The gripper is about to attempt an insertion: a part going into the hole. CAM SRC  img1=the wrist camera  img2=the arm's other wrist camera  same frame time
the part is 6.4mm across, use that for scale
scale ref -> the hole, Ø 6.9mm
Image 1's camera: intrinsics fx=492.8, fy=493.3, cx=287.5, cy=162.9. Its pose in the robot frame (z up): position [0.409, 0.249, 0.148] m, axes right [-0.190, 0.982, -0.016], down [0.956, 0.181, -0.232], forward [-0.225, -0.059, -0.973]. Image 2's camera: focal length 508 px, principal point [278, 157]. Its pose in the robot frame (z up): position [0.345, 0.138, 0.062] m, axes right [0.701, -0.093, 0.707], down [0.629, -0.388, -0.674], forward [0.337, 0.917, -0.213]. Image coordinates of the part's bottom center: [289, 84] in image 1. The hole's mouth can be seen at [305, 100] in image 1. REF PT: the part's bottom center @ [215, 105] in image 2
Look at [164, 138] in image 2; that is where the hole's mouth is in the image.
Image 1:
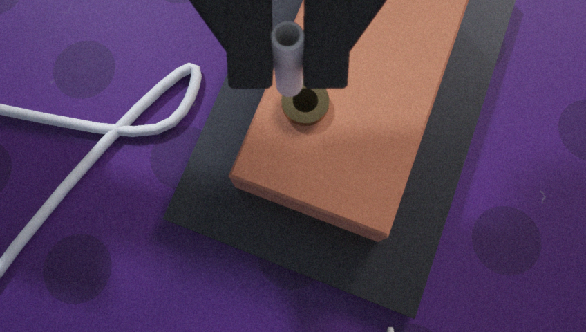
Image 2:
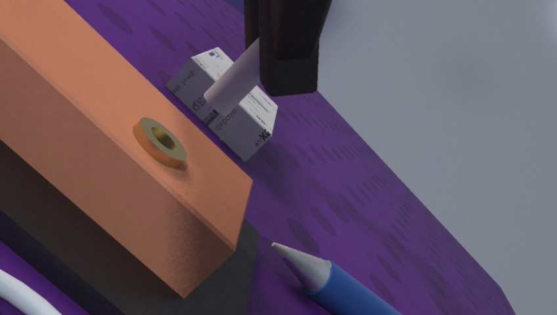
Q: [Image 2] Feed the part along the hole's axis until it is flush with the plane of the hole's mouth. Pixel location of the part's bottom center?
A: [169, 151]

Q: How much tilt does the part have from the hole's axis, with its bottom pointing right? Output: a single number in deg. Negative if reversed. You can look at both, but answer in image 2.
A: 0.0

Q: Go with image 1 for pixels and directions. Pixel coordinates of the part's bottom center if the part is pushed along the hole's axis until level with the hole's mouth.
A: [289, 104]

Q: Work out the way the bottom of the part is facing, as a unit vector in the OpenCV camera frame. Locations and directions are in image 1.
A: [0.02, 0.23, 0.97]

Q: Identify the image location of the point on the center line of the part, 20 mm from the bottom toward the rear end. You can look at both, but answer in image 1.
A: [287, 45]

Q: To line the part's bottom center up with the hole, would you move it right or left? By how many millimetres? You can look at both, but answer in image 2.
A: left, 3 mm

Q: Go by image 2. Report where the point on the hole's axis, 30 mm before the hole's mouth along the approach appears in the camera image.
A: [261, 38]

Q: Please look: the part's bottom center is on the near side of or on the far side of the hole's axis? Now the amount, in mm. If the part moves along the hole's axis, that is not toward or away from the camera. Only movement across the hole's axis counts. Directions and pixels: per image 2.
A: near side, 3 mm

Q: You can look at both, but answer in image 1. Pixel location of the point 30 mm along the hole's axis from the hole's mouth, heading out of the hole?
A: [307, 48]

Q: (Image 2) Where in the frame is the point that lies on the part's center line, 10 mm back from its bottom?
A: [249, 70]
